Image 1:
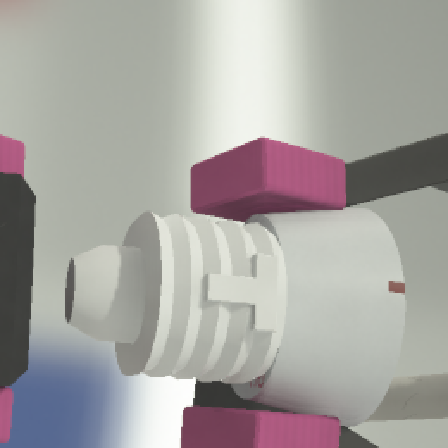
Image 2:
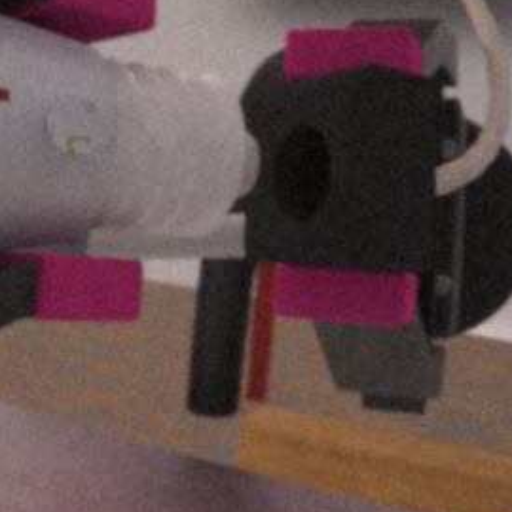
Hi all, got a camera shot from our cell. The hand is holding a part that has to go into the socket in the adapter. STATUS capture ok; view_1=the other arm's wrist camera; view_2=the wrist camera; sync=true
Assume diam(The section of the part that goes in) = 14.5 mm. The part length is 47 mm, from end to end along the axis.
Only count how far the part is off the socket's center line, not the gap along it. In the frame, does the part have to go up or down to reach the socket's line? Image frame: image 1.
It has to go down in the frame.

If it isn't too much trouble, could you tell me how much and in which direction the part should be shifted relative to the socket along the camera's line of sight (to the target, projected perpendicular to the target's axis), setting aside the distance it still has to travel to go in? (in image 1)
6.9 mm away from the camera

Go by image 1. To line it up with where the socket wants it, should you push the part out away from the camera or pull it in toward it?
Push out

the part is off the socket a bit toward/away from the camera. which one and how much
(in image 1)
toward, 6.9 mm
